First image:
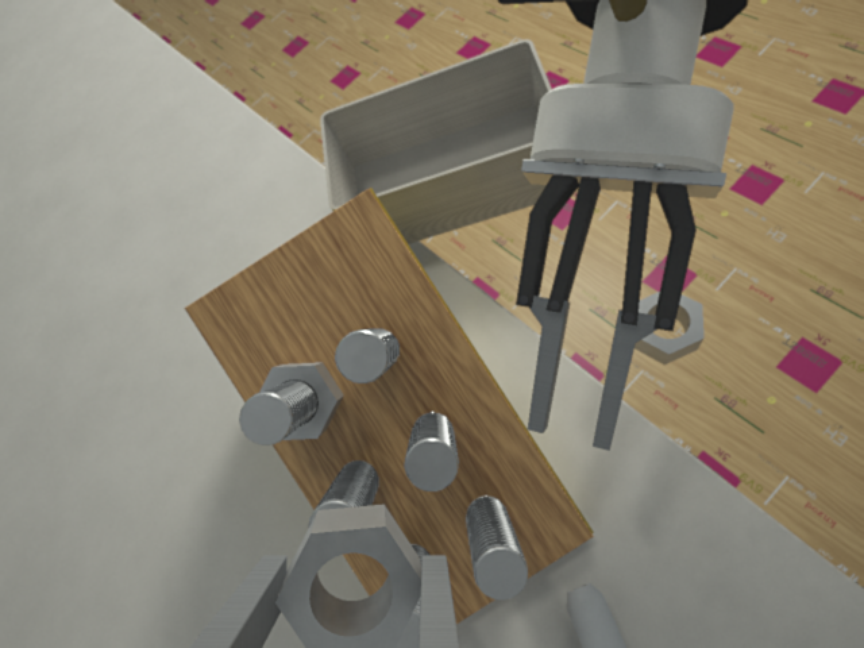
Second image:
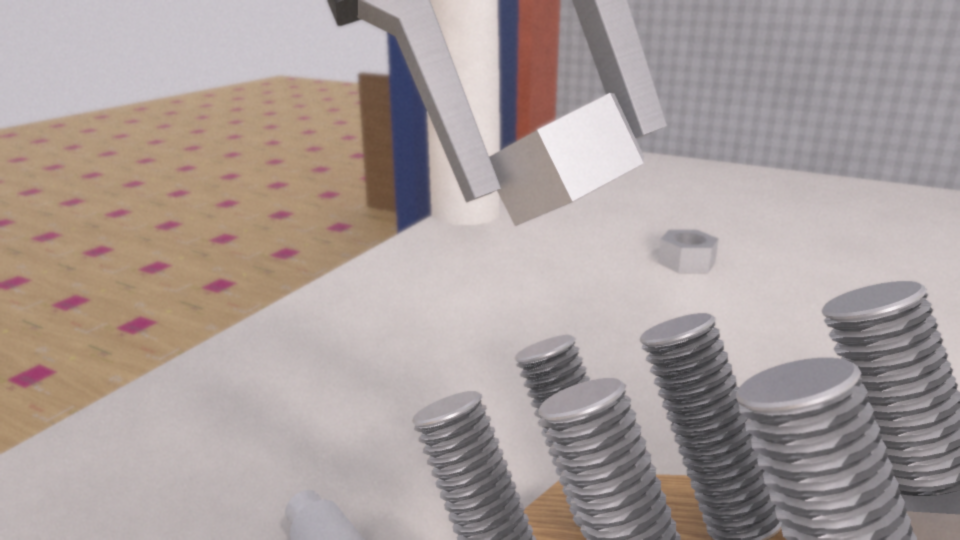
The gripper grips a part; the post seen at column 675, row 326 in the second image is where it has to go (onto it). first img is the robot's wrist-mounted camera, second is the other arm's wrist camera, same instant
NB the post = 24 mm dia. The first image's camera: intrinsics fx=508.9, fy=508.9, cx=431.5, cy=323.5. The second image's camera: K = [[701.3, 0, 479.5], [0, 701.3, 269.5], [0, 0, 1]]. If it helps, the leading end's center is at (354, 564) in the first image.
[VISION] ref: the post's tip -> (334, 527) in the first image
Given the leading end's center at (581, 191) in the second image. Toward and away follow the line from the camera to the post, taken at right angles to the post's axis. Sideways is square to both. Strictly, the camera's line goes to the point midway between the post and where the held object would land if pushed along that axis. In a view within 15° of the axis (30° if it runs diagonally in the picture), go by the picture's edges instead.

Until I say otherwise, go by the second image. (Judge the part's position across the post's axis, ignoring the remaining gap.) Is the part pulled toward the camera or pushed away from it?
pulled
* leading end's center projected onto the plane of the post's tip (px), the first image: (372, 511)

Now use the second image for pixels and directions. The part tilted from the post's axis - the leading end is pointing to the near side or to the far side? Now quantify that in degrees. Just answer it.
far side, 3.7°
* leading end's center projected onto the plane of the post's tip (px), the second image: (637, 348)

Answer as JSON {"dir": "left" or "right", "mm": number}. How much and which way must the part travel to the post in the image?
{"dir": "right", "mm": 12.5}
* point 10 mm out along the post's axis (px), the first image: (330, 537)
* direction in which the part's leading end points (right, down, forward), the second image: [0.46, 0.88, 0.11]
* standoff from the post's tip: 48.4 mm
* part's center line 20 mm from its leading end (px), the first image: (351, 593)
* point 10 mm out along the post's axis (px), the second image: (664, 295)
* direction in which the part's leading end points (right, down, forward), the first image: [-0.11, 0.02, 0.99]
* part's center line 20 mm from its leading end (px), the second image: (550, 127)

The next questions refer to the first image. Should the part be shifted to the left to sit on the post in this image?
Yes
